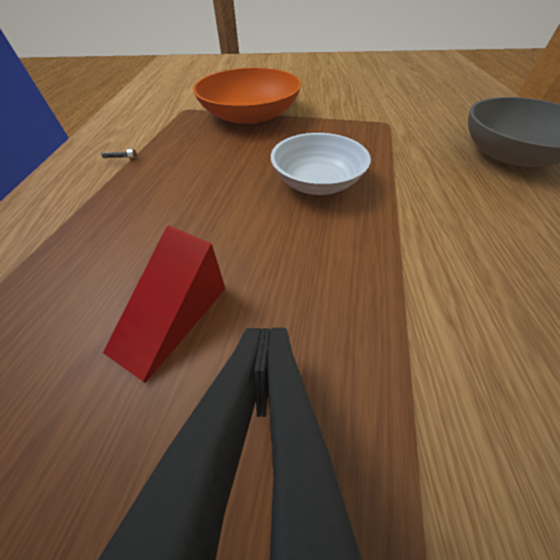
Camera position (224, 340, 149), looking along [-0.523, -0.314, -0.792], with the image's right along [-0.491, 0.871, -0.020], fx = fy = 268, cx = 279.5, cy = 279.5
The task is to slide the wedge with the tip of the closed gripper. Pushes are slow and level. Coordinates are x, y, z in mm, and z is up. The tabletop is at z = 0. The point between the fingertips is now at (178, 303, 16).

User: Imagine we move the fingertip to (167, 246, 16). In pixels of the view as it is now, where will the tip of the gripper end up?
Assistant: (195, 289)

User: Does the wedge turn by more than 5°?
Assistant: Yes.

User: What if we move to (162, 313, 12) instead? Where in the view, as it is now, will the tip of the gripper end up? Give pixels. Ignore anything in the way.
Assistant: (297, 335)

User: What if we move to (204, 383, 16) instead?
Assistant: (409, 499)

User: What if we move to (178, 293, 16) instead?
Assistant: (250, 338)

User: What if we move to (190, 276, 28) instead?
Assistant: (206, 331)
